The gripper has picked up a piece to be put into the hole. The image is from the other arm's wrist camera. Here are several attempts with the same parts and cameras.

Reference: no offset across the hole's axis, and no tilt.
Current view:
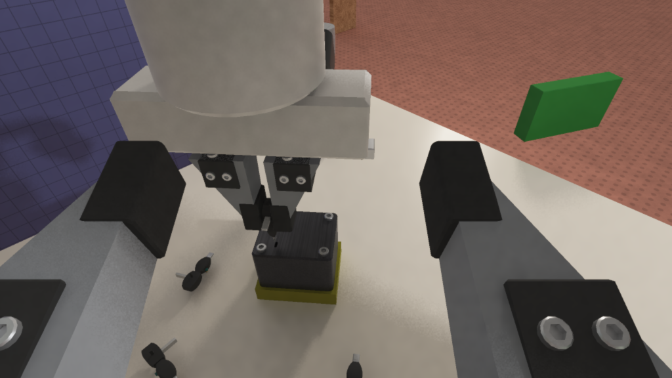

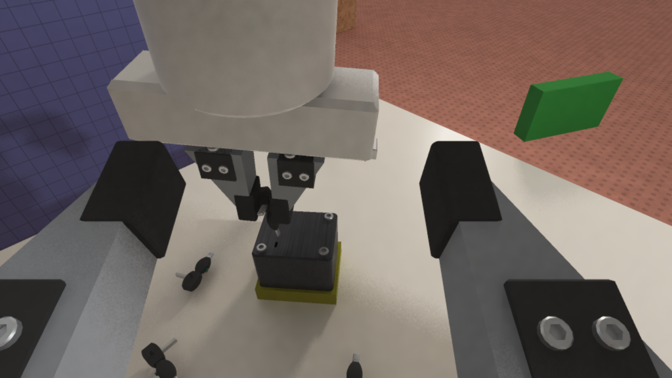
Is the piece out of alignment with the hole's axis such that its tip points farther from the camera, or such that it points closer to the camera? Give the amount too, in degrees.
closer, 15°

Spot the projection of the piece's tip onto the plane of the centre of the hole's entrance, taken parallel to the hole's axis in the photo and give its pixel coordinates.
(280, 244)

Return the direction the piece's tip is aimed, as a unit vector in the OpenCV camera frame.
[0.21, 0.86, 0.46]

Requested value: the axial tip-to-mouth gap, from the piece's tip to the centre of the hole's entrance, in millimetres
9.0 mm

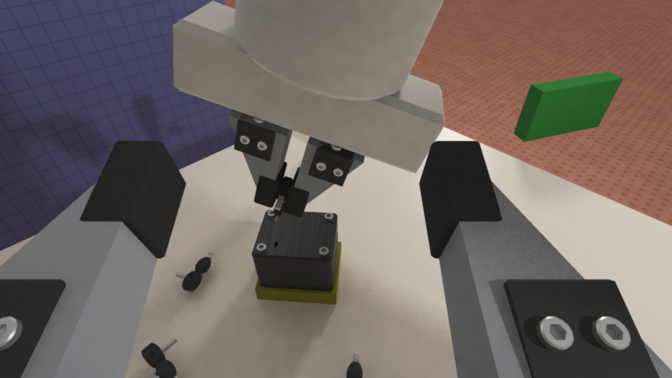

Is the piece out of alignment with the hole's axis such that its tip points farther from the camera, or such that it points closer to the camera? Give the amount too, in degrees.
farther, 7°

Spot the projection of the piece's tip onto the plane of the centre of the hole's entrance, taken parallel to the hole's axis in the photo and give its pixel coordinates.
(280, 242)

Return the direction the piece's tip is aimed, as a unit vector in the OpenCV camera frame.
[-0.29, 0.69, 0.66]

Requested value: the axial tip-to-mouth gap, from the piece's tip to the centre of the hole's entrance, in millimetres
20.3 mm
